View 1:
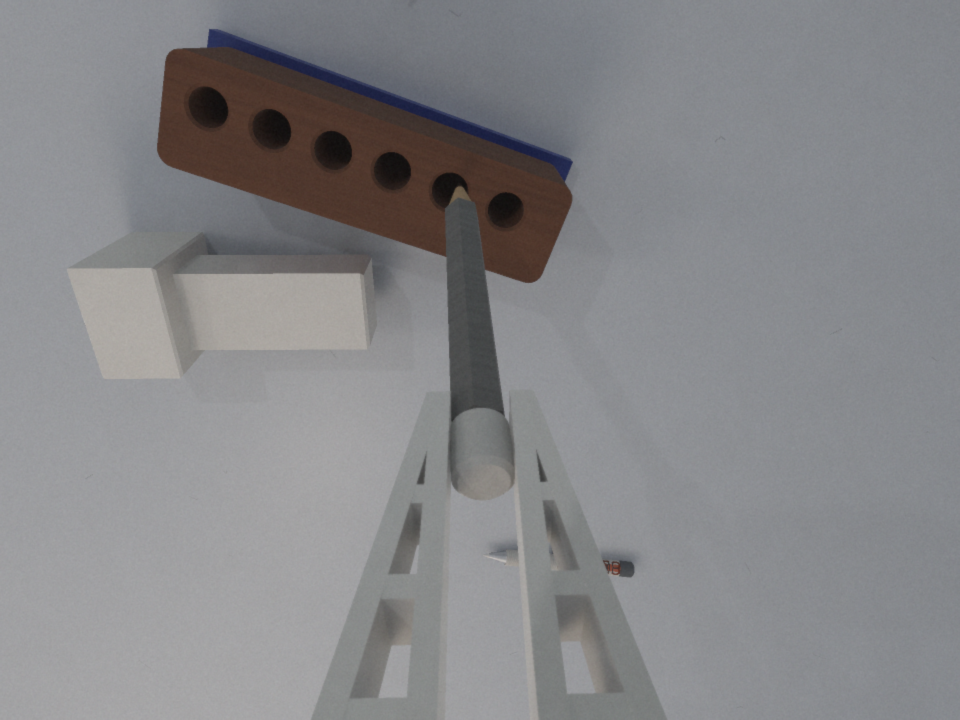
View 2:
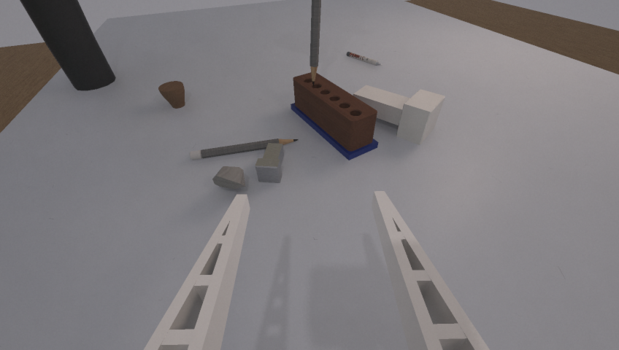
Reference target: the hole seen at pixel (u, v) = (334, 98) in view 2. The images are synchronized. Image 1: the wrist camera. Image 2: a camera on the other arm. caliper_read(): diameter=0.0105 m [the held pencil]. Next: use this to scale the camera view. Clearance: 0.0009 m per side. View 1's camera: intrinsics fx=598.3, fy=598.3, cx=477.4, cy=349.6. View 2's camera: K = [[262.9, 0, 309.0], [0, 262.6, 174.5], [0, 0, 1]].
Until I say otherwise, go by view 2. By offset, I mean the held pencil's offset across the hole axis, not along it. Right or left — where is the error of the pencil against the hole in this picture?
Left
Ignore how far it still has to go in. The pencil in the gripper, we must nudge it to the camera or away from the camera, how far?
To the camera, 33.2 mm.
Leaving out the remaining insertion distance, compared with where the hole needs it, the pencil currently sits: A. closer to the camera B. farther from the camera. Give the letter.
B
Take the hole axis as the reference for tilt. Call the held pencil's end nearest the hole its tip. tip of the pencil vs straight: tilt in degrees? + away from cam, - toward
-9°
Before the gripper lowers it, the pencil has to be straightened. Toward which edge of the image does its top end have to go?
Left
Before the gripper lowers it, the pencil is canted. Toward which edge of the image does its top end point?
Right
